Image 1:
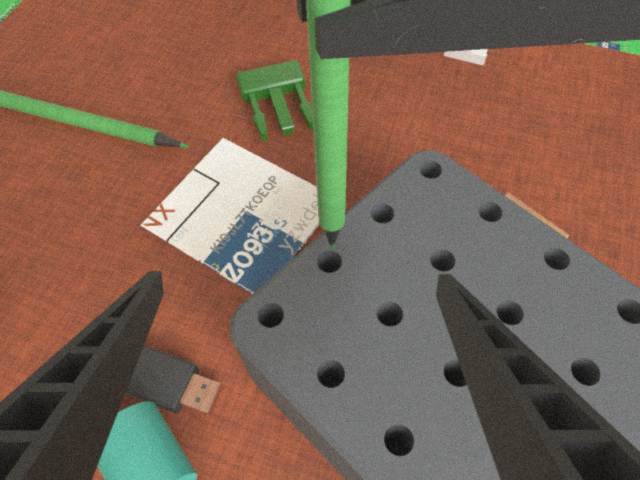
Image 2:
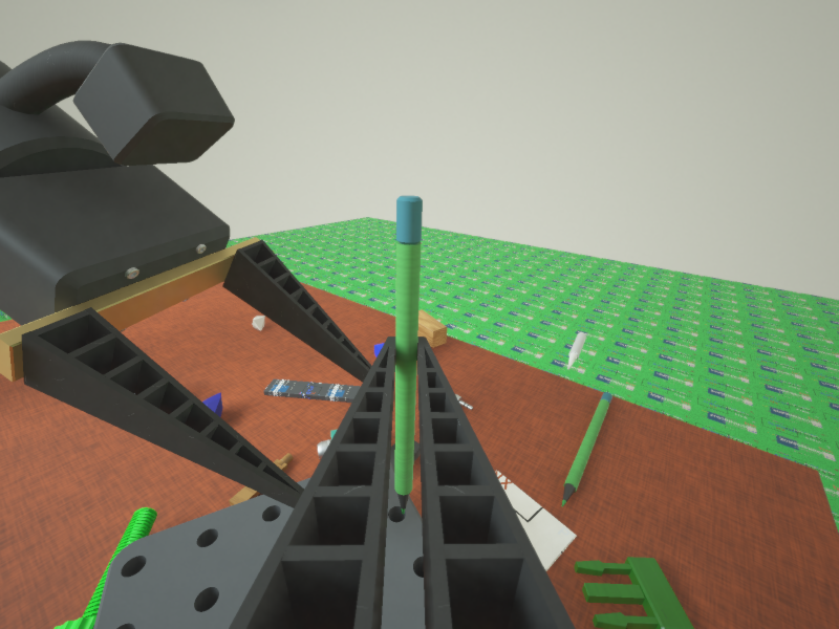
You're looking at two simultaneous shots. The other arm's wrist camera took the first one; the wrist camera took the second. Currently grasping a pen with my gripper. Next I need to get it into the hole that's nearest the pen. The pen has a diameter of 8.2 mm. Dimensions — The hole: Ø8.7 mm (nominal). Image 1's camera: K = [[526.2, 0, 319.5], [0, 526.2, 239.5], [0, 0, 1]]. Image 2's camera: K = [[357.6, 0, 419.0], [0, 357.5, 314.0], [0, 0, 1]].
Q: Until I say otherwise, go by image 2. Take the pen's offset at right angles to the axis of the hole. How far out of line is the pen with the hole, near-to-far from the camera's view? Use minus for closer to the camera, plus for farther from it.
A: -2 mm

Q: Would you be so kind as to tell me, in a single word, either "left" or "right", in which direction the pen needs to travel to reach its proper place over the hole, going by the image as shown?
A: left
